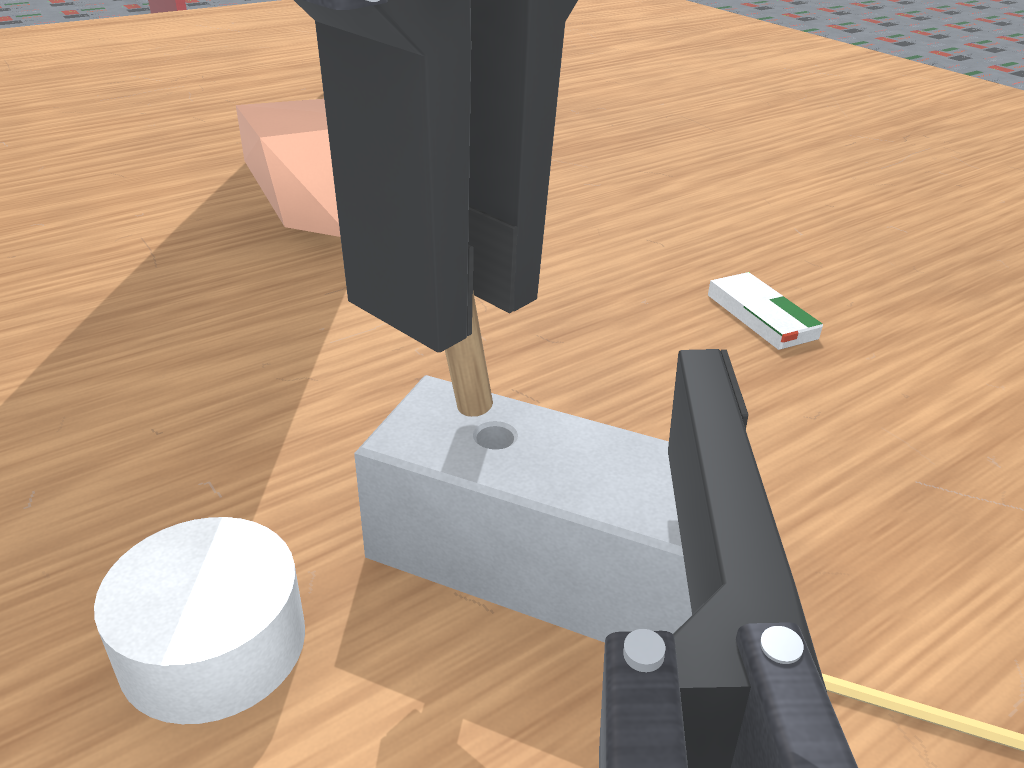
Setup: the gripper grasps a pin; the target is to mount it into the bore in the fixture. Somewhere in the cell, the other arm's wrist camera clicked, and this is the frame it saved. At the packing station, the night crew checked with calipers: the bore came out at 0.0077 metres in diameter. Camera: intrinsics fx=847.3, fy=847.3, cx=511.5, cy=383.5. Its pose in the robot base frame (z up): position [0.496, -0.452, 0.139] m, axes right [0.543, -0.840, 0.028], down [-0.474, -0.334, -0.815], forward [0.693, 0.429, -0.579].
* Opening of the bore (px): [495, 435]
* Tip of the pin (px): [475, 407]
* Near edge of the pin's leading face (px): [475, 416]
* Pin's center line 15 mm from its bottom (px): [464, 352]
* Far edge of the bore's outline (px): [495, 423]
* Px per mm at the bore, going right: 4.9
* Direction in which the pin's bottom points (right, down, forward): [0.11, 0.73, 0.68]
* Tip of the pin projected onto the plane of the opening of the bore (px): [475, 421]
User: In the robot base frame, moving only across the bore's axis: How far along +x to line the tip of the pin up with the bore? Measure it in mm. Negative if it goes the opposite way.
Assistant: -1.3
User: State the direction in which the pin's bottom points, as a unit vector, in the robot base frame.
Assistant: [0.19, -0.05, -0.98]
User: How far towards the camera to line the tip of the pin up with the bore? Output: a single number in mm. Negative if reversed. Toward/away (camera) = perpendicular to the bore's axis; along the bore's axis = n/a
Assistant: 4.3
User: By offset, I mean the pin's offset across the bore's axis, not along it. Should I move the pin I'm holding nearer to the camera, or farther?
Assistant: I should move it nearer.
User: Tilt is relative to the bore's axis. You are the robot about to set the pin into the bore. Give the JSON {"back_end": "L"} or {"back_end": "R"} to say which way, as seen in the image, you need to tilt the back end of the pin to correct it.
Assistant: {"back_end": "R"}
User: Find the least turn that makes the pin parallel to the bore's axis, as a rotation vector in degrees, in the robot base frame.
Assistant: [3, 11, 0]
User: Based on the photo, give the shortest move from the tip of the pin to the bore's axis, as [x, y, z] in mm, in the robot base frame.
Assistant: [-1.3, -5.8, 0.0]
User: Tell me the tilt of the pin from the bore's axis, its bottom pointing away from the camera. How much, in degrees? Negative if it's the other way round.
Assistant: 7
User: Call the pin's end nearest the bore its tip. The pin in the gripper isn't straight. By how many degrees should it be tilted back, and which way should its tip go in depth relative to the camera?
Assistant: 7°, tip toward the camera
